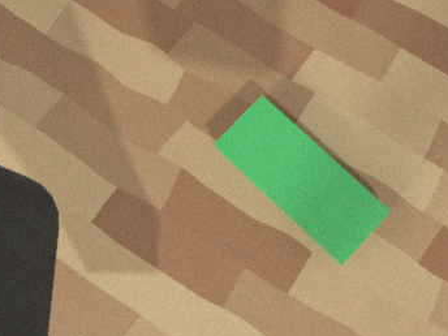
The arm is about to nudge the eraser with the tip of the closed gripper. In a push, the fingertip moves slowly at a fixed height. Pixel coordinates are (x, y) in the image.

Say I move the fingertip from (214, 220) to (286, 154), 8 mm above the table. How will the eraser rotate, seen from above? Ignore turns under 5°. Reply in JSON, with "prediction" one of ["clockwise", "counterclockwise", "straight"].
{"prediction": "clockwise"}
